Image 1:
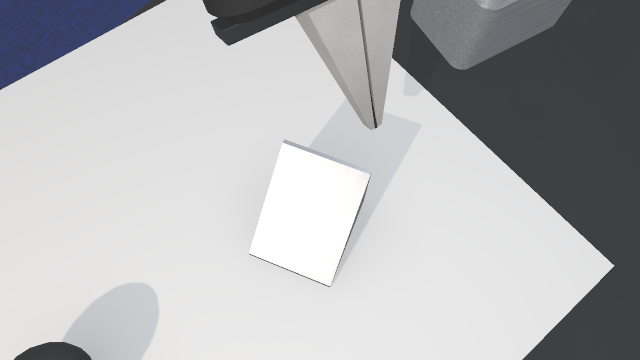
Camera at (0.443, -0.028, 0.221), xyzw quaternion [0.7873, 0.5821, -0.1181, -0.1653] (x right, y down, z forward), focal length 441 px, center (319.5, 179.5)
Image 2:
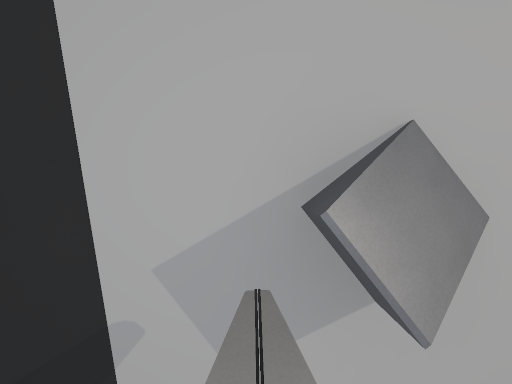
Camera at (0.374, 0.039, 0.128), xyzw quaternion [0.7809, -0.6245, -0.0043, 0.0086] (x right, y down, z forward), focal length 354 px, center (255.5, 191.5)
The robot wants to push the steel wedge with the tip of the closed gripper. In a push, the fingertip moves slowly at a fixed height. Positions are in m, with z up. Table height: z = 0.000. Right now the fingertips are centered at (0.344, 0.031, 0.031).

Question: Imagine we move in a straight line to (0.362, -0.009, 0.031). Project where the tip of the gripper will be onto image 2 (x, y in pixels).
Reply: (412, 265)

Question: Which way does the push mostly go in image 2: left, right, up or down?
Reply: right

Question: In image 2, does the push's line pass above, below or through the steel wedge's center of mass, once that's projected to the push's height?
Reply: Below it

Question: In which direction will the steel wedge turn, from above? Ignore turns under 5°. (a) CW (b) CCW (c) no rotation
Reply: b
